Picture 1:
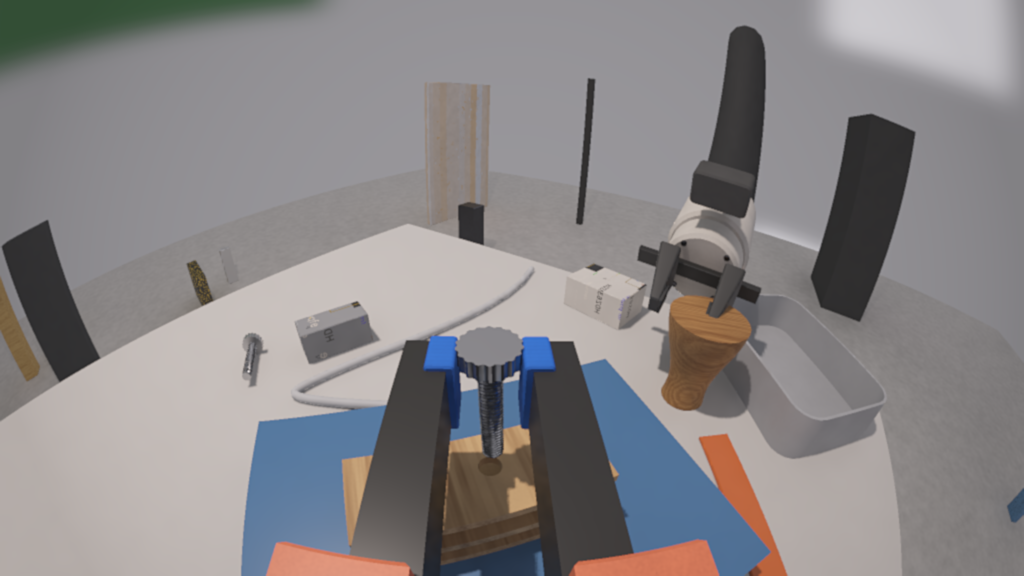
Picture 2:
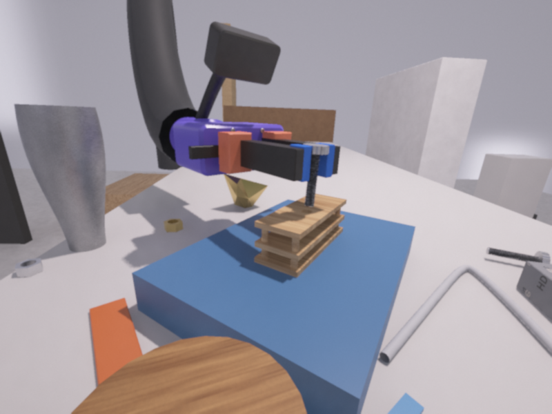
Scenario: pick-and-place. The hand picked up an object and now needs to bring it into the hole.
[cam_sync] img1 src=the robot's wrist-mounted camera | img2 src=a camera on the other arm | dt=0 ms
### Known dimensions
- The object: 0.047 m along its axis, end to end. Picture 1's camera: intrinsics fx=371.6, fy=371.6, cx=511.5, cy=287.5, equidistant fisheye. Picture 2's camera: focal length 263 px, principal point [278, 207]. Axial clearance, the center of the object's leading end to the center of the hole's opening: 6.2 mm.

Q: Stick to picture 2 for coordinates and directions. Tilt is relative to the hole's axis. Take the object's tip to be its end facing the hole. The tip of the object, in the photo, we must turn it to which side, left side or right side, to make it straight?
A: right

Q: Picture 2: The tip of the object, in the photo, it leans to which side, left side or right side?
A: left

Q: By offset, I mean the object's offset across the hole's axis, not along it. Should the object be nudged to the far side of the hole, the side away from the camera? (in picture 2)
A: Yes

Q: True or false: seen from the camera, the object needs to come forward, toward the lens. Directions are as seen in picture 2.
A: False
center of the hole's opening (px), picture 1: [490, 466]
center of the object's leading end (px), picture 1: [492, 450]
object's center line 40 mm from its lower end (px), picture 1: [489, 363]
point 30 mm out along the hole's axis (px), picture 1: [489, 411]
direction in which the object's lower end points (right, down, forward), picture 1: [-0.01, 0.89, 0.45]
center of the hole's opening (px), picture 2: [306, 211]
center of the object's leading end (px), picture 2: [309, 205]
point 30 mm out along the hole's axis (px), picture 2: [309, 174]
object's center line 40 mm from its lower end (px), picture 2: [315, 154]
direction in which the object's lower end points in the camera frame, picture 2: [-0.07, 0.94, 0.33]
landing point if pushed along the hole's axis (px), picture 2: [308, 212]
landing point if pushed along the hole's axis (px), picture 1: [492, 459]

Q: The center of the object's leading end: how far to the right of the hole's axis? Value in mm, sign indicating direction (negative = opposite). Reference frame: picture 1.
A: +1.0

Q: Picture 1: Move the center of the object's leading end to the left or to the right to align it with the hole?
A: left

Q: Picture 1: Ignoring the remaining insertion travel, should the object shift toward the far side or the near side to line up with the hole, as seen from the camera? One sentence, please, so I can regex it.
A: It should shift toward the near side.

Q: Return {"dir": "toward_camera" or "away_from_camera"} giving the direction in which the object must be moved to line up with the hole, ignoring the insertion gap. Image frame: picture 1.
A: {"dir": "toward_camera"}
